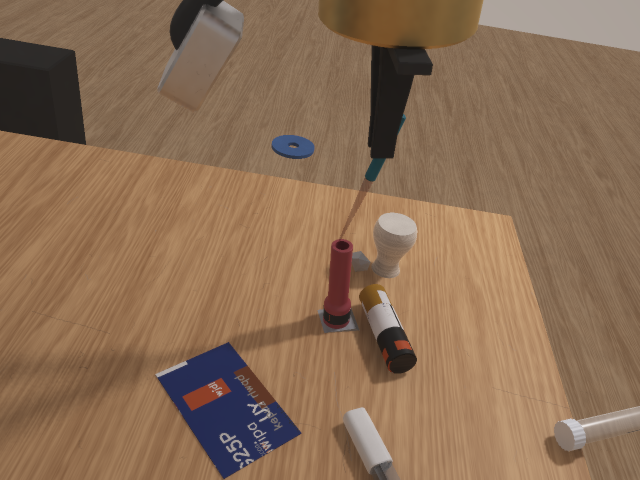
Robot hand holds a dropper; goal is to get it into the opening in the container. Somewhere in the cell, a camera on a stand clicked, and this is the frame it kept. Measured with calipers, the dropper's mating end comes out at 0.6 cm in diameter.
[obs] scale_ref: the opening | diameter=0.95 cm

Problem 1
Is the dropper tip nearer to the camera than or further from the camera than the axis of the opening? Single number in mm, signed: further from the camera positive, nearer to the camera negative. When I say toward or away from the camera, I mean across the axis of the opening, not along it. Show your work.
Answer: Tip at x=339, y=240, opening at x=342, y=245
Gap along the axis ≈ 3.1 mm
Pushed straight in, it lands at x=339, y=244
Its miss has a component of 0.9 px further from the camera
Scale that way ≈ 0.93 px/mm
Offset = 0.9 / 0.93 = 1.0 mm
Final answer: 1.0

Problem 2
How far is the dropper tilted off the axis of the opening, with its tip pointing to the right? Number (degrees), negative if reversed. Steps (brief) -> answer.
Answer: Tip at x=339, y=240
50 mm back along its center line: x=370, y=176
If it were straight, that would be at x=344, y=177
The difference has a component of 26.6 px to the right
At about 1.61 px/mm, that's 26.6 / 1.61 = 16.5 mm
Its back end leans asin(16.5 / 50) = 19° that way, so its tip points to the left
Final answer: -19

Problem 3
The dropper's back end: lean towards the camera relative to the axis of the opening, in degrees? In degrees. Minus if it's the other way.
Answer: -10
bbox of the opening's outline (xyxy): [335, 241, 349, 249]
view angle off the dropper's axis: 64°
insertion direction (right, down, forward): [-0.04, 0.78, 0.62]
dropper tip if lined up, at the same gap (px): x=342, y=241
